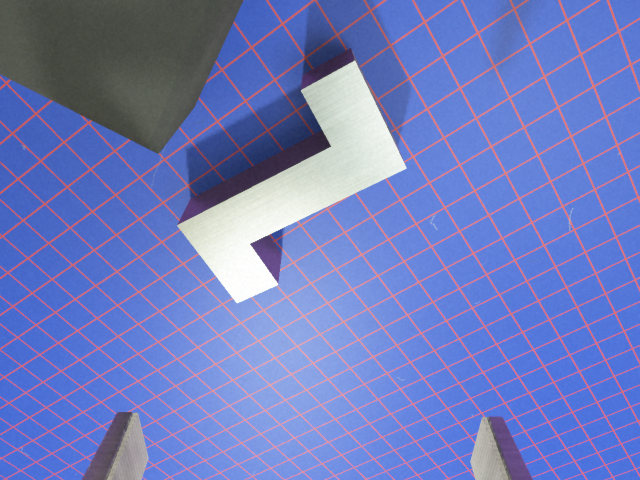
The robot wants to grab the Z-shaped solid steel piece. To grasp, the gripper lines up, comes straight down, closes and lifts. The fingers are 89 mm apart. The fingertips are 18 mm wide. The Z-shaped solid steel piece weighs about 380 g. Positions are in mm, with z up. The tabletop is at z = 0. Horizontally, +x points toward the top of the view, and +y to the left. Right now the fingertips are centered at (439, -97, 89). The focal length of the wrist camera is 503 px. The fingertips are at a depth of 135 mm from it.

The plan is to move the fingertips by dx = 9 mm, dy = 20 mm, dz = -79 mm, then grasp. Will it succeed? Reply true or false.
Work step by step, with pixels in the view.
Open fingertips: (149, 251) and (374, 255)
Their height above the table: 9 mm
Way in: clear.
The fingers overlap it by 12 mm from their tips.
Width at the pads: 29 mm
Once gripped, the pads press on it head-on.
Weight: about 380 g
Center of mass: (289, 184), 35 mm horizontally from the middle of where it's gripped
The pads can hold that.
Answer: true

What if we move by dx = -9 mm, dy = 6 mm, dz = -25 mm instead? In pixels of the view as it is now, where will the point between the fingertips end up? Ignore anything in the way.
(292, 390)

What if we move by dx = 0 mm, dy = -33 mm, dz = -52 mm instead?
(404, 315)

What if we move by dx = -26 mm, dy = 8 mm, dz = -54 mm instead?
(291, 365)

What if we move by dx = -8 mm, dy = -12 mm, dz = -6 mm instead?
(351, 437)
